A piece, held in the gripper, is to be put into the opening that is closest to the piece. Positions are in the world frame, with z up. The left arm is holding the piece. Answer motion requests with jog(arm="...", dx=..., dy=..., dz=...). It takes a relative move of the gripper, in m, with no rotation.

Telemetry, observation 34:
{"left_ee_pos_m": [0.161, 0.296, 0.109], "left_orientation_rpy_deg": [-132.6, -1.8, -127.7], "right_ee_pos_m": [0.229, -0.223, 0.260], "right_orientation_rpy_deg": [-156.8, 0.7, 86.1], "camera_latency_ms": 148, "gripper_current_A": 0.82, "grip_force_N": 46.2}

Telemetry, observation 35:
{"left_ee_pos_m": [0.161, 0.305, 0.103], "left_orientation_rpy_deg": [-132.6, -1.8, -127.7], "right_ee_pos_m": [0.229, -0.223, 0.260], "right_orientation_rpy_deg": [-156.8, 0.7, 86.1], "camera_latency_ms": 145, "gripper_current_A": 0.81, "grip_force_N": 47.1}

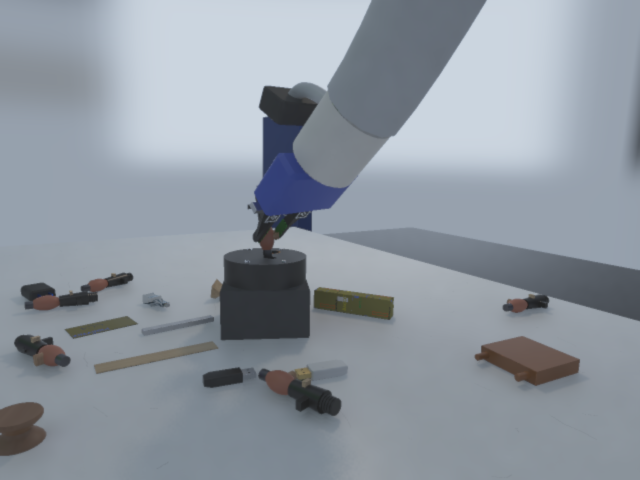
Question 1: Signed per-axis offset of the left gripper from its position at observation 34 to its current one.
[0.000, 0.009, -0.006]
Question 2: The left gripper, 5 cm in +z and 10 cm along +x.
jog(arm="left", dx=0.100, dy=0.000, dz=0.050)
